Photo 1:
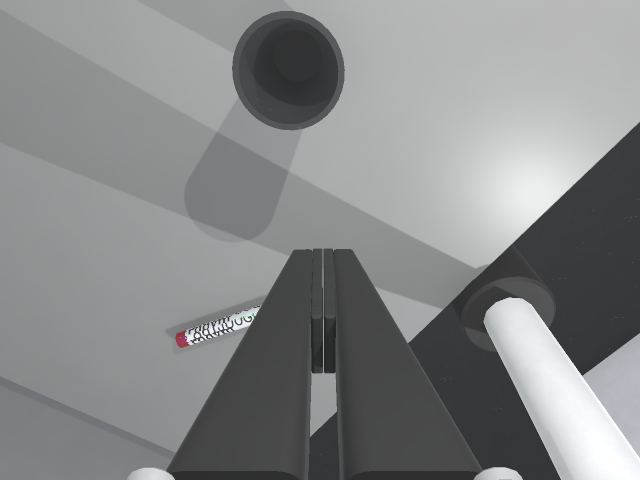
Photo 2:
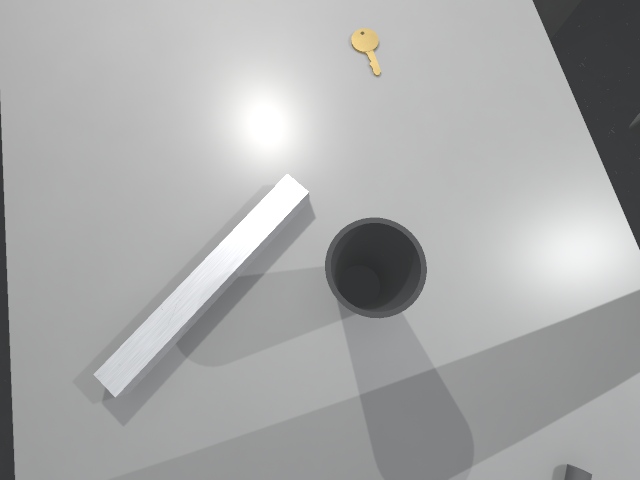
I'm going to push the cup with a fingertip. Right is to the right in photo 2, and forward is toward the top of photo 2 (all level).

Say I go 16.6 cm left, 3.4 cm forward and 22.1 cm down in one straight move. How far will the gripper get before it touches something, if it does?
All the way
